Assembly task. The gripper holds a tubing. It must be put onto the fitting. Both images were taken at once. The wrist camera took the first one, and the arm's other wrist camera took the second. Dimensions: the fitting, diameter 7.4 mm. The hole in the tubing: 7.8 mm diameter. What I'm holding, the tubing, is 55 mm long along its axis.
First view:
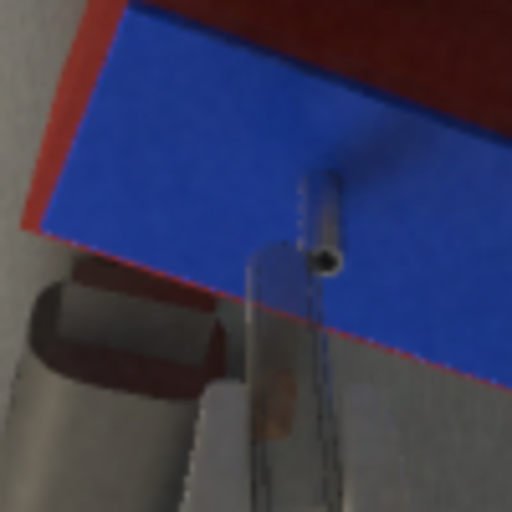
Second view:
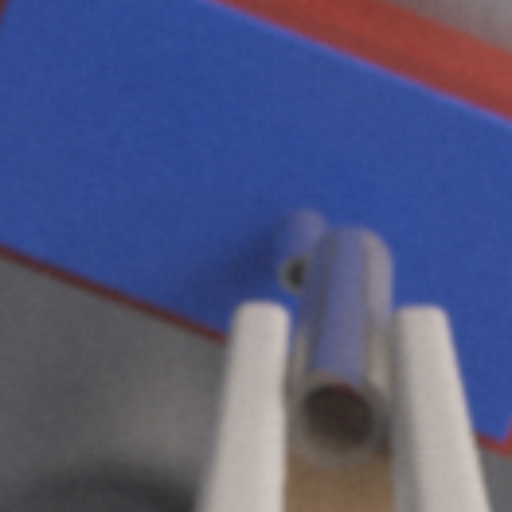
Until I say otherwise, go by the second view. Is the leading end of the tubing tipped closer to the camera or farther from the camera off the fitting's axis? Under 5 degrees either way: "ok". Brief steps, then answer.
Leading end at (348, 266)
50 mm back along its center line: (336, 402)
If it were straight, that would be at (356, 403)
The difference has a component of 0.7 px closer to the camera
At about 9.01 px/mm, that's 0.7 / 9.01 = 0.1 mm
Its tail end leans asin(0.1 / 50) = 0° that way
Final answer: ok
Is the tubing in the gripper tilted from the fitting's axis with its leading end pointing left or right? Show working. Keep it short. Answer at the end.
Leading end at (348, 266)
50 mm back along its center line: (336, 402)
If it were straight, that would be at (356, 403)
The difference has a component of 19.5 px left
At about 9.59 px/mm, that's 19.5 / 9.59 = 2.0 mm
Its tail end leans asin(2.0 / 50) = 2° that way, so its leading end points right
Final answer: Right
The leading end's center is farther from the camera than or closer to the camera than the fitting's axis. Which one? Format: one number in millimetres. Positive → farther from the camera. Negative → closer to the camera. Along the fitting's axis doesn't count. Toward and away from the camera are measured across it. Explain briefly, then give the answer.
The second view: leading end at (348, 266), fitting at (300, 274)
The first view: leading end at (282, 271), fitting at (325, 261)
Let g be the gap along the axis, d the offset away from the second view's camera, and s the offset to the right in the second view
s ≈ 6.3 mm
In the second view it looks -1.4 mm out along the axis: 0.29 g + 0.96 d - 0.04 s = -1.4
In the first view it looks 1.2 mm out along the axis: 0.58 g - 0.81 d - 0.03 s = 1.2
Solving: g = 0.5 mm, d = -1.3 mm
Final answer: -1.3
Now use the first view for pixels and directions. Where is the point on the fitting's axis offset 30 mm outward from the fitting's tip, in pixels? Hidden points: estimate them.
(329, 392)
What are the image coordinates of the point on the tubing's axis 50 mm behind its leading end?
(297, 509)
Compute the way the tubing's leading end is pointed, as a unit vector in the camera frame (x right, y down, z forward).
[-0.02, -0.55, 0.84]
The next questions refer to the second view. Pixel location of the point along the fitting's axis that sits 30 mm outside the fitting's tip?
(297, 350)
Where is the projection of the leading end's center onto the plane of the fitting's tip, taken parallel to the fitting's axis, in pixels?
(348, 265)
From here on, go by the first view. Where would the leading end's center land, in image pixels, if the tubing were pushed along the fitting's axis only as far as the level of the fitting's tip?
(282, 269)
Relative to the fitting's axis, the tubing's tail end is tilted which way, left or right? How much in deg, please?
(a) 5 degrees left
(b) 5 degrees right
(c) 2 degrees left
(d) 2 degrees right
d
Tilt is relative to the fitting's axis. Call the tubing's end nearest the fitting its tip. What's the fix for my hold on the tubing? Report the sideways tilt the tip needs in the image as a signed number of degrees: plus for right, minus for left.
2°
